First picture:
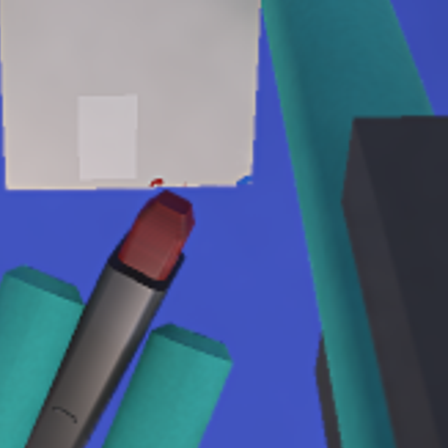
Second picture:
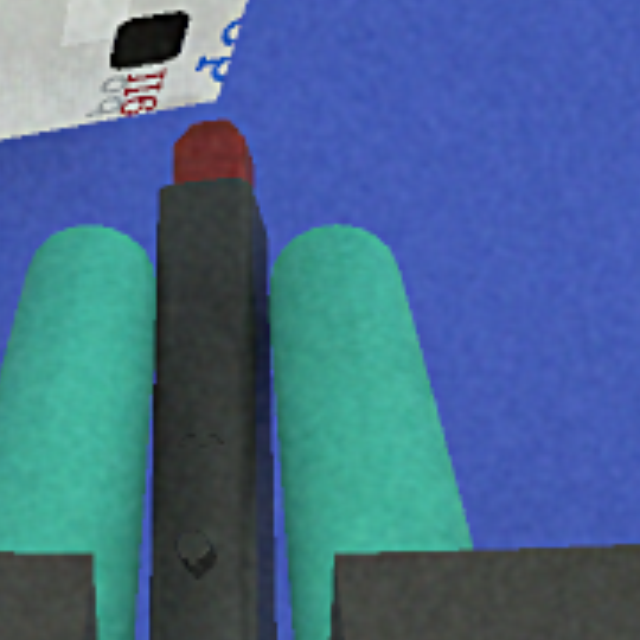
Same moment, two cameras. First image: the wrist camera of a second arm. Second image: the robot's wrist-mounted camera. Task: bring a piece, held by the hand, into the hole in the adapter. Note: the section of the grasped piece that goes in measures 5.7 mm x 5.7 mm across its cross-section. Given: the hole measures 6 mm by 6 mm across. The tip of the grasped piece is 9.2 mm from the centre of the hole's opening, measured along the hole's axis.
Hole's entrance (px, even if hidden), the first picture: (154, 132)
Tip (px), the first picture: (174, 202)
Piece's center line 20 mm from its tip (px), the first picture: (107, 338)
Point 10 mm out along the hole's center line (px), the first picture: (152, 215)
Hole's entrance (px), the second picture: (149, 41)
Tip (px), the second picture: (213, 133)
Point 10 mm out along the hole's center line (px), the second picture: (192, 137)
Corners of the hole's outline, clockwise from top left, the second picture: (119, 21), (190, 10), (177, 59), (109, 71)
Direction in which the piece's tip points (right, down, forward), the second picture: [0.00, -0.83, 0.56]
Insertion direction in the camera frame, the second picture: [-0.36, -0.80, 0.49]
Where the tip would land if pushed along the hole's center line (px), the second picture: (174, 47)
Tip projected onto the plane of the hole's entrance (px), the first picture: (176, 125)
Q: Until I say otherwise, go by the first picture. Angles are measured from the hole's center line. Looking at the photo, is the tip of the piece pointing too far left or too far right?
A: It's pointing too far right.
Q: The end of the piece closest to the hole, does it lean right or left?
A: It leans right.
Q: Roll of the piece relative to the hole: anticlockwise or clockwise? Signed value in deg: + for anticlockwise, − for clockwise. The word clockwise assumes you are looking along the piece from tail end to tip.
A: 22
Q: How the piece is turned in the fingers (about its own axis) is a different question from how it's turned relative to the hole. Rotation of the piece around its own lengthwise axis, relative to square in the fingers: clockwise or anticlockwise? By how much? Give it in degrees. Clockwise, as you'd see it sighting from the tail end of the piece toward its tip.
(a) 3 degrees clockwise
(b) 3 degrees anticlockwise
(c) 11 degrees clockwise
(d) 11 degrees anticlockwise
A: d
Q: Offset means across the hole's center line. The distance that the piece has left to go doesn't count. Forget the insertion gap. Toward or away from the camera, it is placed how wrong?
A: Too far away from the camera
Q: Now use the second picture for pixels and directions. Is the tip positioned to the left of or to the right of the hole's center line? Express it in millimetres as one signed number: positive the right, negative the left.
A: 2
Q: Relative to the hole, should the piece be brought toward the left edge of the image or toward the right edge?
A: It should be brought toward the left edge.
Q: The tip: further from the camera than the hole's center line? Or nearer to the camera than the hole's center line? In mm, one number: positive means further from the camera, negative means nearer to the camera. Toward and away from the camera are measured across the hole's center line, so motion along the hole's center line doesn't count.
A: 2
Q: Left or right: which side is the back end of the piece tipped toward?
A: Left
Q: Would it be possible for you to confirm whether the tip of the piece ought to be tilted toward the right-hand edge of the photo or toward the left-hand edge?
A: It ought to be tilted toward the left-hand edge.
